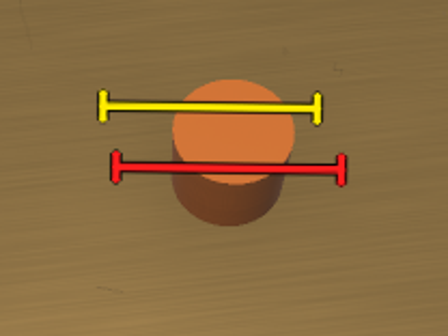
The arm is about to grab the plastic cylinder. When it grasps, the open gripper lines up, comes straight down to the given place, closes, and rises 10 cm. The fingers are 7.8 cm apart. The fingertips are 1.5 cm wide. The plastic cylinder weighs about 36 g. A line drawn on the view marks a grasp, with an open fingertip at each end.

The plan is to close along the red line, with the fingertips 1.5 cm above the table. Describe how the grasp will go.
It's held firmly, and lifts cleanly.
